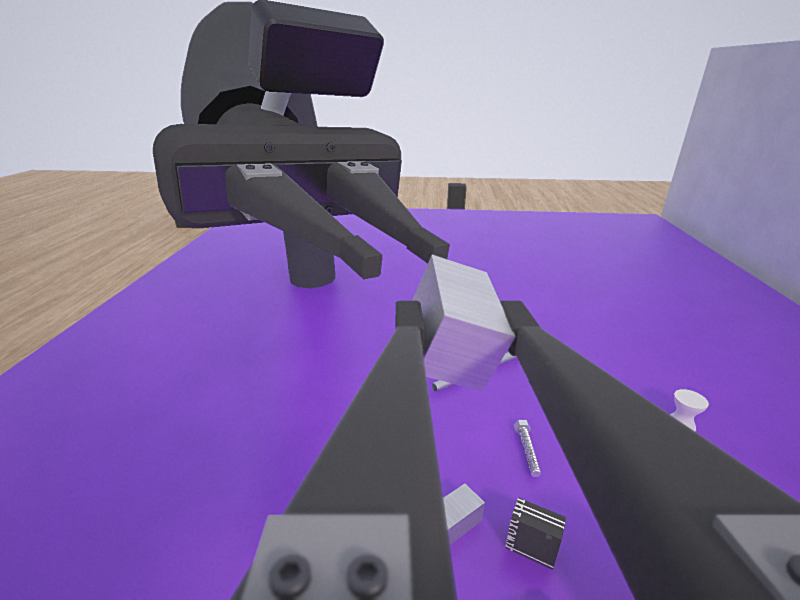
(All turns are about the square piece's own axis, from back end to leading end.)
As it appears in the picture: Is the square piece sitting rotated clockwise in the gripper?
yes
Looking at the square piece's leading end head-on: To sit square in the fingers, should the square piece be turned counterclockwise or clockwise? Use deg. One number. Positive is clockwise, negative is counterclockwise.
19
